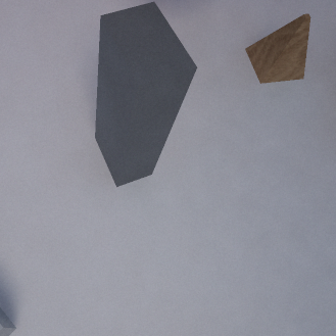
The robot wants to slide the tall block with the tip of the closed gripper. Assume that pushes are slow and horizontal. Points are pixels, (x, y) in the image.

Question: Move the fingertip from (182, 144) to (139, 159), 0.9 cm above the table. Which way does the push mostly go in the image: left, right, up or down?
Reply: left

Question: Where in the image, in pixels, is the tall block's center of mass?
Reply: (131, 112)

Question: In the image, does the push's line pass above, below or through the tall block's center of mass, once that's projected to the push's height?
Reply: Below it

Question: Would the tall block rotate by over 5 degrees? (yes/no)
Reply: yes
